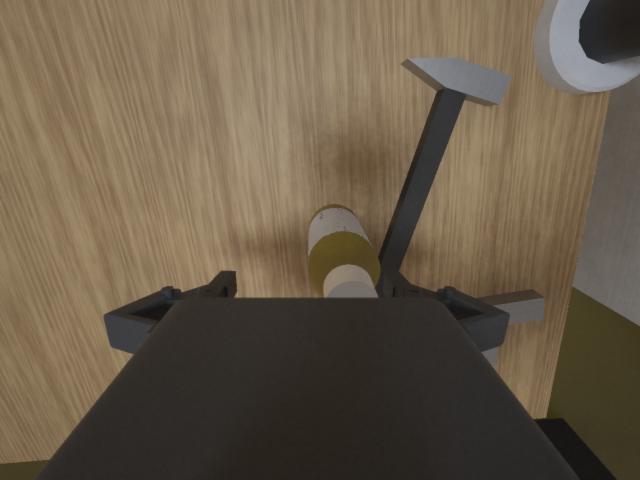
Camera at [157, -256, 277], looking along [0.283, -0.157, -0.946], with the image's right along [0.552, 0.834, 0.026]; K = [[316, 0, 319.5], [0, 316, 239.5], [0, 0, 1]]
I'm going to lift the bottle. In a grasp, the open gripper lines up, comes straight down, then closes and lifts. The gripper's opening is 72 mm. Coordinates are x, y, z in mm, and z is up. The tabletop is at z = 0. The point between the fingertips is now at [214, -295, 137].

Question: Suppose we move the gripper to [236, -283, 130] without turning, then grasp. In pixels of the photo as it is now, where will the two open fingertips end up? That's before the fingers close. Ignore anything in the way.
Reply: [283, 295] and [420, 295]

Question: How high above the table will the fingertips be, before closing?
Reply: 130 mm

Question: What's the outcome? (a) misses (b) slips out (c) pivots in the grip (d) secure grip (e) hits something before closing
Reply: d
